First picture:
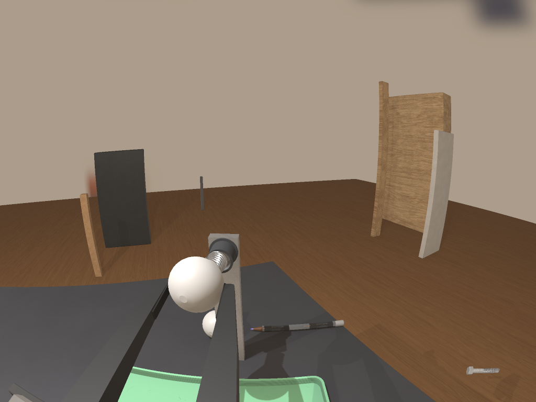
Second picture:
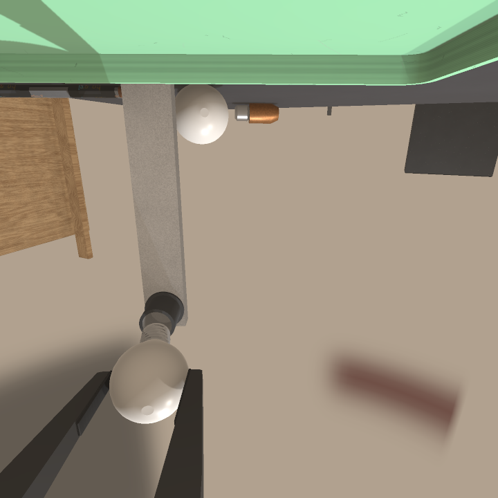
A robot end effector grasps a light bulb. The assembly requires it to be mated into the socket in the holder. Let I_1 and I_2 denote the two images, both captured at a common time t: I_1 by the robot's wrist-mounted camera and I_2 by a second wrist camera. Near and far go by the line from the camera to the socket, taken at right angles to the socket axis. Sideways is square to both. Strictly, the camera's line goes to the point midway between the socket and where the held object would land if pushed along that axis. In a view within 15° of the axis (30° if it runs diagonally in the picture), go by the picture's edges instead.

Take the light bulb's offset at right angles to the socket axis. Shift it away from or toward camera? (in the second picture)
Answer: Toward
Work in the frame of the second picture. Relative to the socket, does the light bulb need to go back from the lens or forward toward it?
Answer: Forward toward the lens, 3 mm.
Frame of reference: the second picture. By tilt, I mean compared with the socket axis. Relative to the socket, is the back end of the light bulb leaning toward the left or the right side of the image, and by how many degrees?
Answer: Toward the right side, 10 degrees
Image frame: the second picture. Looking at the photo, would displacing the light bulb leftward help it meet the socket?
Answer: Yes
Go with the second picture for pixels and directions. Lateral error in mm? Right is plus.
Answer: 2 mm
